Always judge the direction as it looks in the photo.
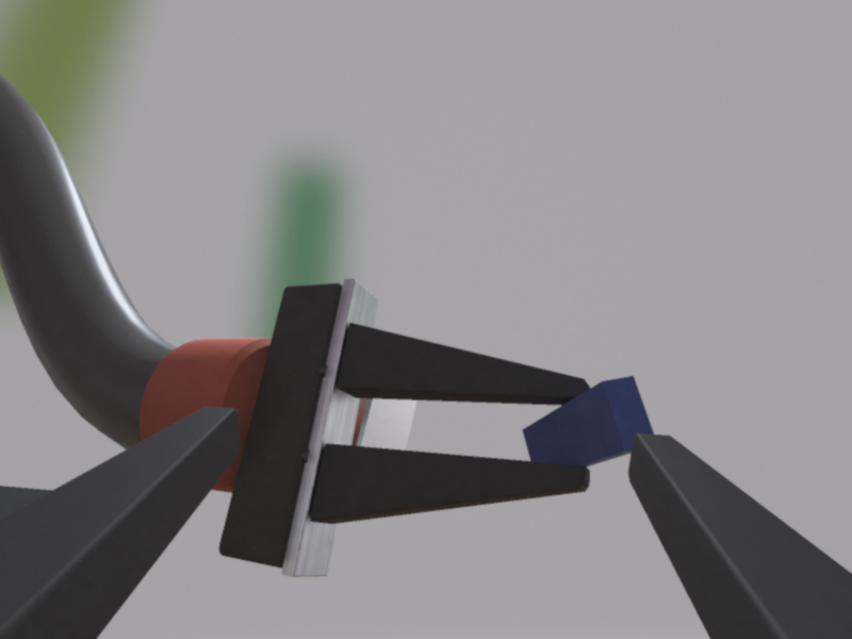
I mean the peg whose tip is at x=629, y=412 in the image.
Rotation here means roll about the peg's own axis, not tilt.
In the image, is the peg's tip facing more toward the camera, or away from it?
Toward
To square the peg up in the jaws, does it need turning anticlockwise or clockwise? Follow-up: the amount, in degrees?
Clockwise, 20 degrees
